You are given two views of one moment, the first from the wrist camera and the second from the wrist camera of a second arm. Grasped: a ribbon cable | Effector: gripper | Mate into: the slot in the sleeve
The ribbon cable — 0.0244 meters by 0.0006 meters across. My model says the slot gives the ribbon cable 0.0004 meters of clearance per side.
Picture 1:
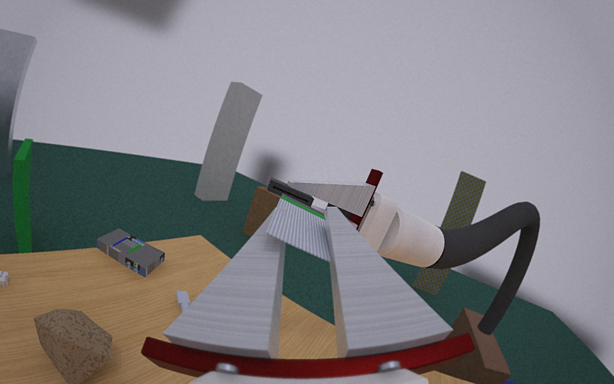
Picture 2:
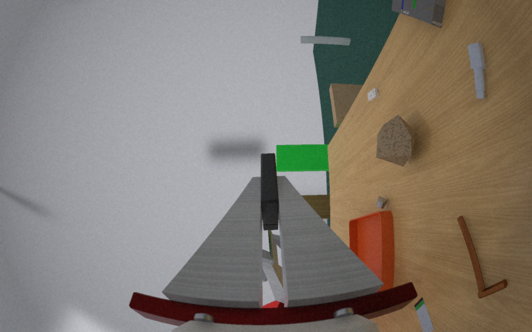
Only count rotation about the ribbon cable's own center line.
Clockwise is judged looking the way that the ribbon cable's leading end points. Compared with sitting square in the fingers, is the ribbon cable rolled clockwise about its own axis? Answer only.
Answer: yes

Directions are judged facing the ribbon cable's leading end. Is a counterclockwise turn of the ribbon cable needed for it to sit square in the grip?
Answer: no

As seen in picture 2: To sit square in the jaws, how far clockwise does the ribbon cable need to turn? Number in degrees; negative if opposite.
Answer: 28
